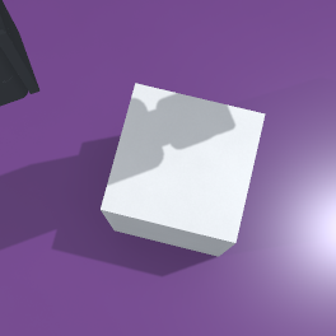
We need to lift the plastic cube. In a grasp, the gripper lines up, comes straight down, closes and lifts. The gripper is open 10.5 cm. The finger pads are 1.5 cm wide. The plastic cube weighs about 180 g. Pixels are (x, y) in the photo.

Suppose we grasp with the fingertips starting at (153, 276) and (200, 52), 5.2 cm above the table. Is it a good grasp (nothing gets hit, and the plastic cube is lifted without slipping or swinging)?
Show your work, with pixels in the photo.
Way in: clear.
The fingers overlap it by 0.7 cm from their tips.
Width at the pads: 5.8 cm
Once gripped, the pads press on it head-on.
Weight: about 180 g
Center of mass: (181, 178), 0.3 cm horizontally from the middle of where it's gripped
The pads can hold that.
Answer: Yes.
